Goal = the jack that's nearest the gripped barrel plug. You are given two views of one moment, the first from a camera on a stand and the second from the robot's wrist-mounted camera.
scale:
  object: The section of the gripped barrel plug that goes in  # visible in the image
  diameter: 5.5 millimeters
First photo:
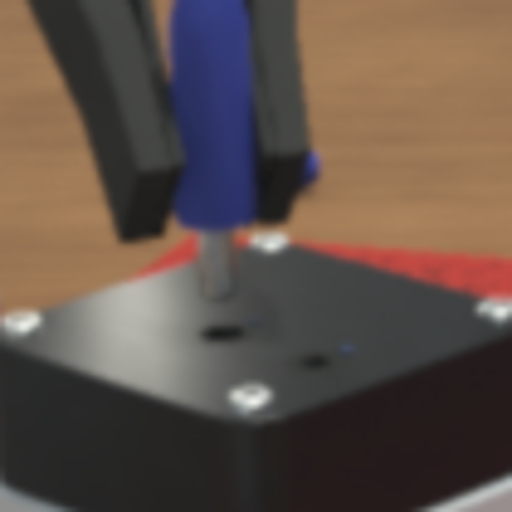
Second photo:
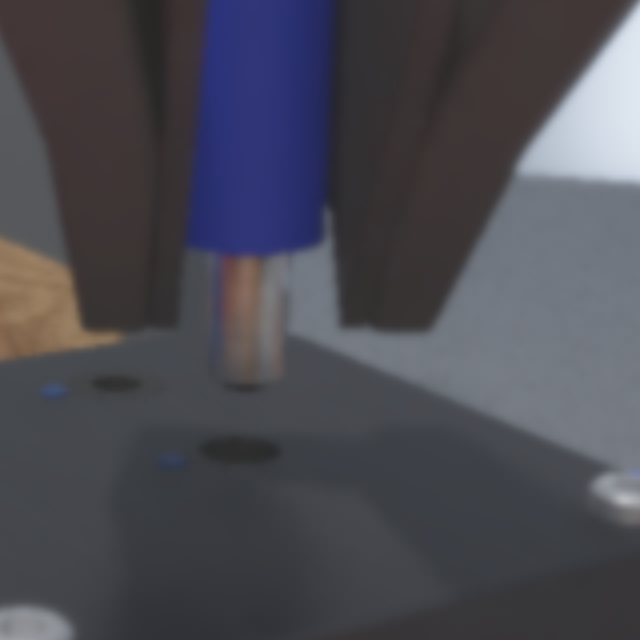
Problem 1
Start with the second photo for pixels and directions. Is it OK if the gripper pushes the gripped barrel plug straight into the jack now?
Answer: Yes. It's lined up and straight, so guide it straight in.
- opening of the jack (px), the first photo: [222, 333]
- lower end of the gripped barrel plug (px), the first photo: [219, 296]
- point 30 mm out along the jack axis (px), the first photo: [213, 123]
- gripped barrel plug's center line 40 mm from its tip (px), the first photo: [207, 14]
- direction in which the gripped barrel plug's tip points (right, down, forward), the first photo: [0.03, 0.99, 0.14]
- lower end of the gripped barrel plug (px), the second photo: [244, 383]
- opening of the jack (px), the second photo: [239, 451]
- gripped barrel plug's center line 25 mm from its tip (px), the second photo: [254, 40]
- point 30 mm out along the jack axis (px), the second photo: [251, 45]
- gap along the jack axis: 5.3 mm
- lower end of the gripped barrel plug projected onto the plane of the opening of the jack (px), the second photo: [242, 451]
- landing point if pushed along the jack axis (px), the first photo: [220, 333]
